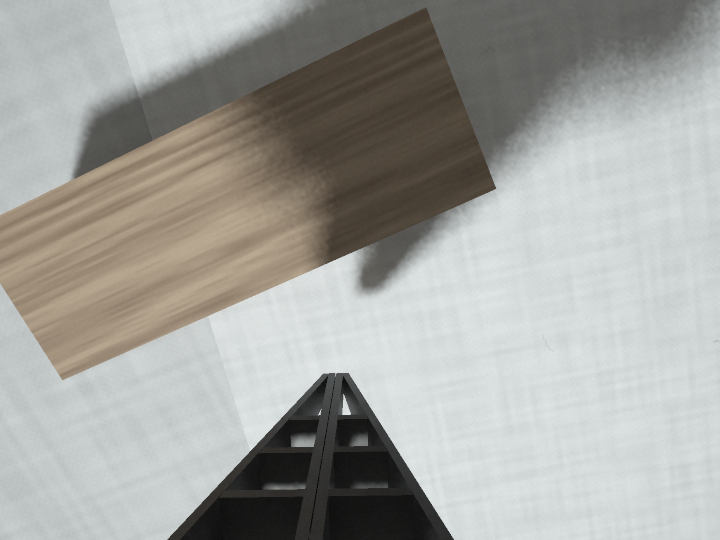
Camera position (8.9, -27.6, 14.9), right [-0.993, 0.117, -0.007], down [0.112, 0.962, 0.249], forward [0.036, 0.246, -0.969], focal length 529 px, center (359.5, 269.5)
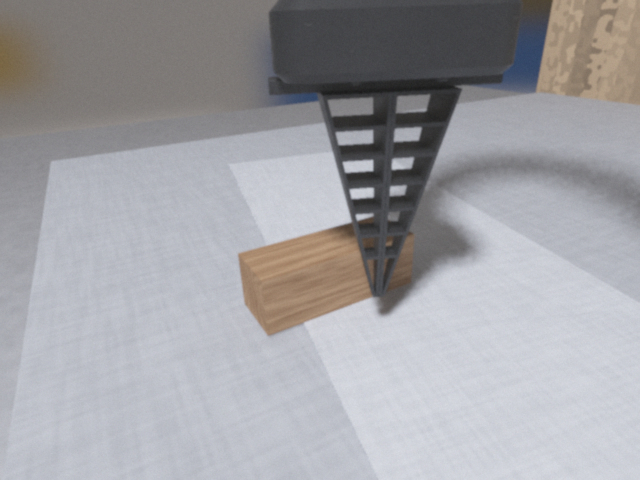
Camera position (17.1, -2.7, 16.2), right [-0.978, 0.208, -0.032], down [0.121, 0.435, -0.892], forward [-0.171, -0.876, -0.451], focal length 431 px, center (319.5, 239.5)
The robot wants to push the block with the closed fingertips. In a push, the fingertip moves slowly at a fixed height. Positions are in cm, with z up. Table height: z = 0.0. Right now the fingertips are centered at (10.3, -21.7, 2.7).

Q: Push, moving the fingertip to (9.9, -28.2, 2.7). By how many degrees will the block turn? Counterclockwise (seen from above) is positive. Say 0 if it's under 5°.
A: 34

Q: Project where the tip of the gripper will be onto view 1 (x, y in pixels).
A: (314, 112)

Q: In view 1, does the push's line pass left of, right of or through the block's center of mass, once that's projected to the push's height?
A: Right of it

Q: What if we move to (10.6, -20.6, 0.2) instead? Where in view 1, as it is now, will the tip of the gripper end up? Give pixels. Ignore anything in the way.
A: (334, 378)

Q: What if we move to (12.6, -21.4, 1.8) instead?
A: (253, 385)

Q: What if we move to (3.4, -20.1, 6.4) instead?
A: (698, 511)
